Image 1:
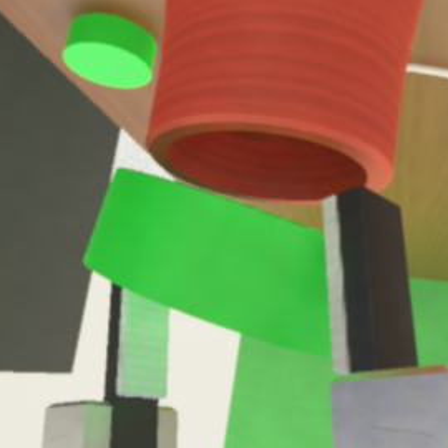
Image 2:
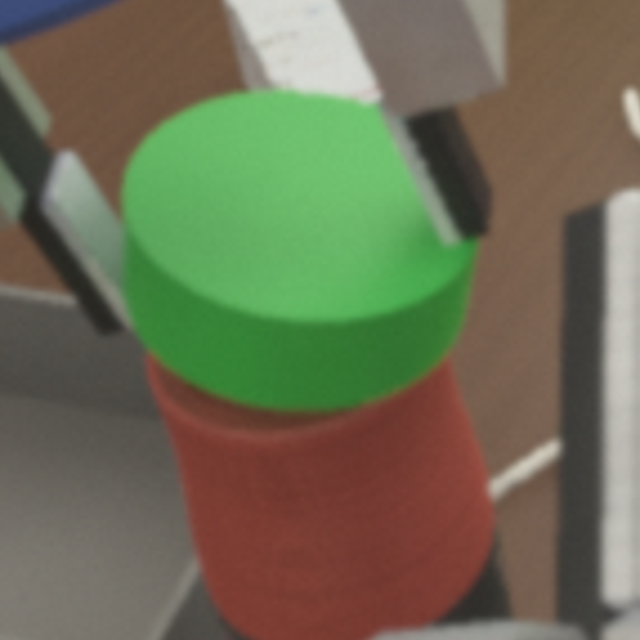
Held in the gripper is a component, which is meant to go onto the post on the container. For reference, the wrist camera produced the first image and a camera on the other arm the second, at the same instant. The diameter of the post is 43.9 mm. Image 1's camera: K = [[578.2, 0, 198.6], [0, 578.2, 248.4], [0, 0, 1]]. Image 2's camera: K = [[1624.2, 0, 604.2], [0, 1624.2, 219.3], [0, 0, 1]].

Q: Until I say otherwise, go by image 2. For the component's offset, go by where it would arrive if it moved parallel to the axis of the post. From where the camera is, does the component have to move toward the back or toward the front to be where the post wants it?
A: back
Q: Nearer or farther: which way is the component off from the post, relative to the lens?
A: Nearer
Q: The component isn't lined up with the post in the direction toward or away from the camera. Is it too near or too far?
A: Too near
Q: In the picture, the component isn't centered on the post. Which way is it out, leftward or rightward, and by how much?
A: Rightward, 2.2 mm
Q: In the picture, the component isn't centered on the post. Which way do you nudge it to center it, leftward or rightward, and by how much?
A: Leftward, 2.2 mm
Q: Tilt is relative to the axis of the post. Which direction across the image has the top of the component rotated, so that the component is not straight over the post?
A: Right
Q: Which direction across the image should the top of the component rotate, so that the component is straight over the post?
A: Left
